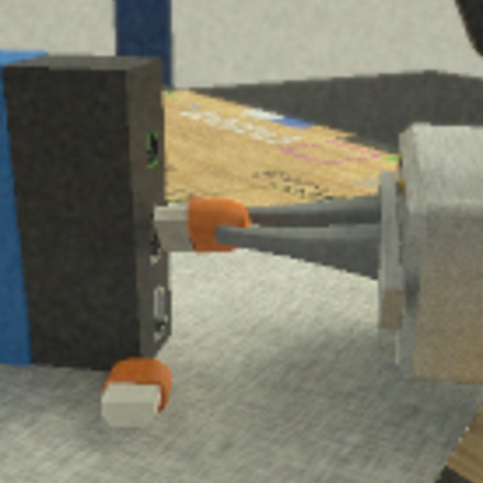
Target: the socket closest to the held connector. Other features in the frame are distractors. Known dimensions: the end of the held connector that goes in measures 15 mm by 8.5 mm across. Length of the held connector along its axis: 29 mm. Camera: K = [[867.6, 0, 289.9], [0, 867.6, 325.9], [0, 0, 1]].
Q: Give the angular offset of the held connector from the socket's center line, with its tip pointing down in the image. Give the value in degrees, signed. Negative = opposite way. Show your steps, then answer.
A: Tip at (159,226)
20 mm back along its center line: (220,225)
If it were straight, that would be at (219,231)
The difference has a component of 5.8 px up in the image
At about 3.14 px/mm, that's 5.8 / 3.14 = 1.8 mm
Its rear end leans asin(1.8 / 20) = 5° that way, so its tip points down in the image
So: 5
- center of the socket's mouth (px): (156,232)
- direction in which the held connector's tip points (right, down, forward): [-0.99, 0.01, 0.11]
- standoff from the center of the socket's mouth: 0.8 mm
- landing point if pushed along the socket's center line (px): (156,226)
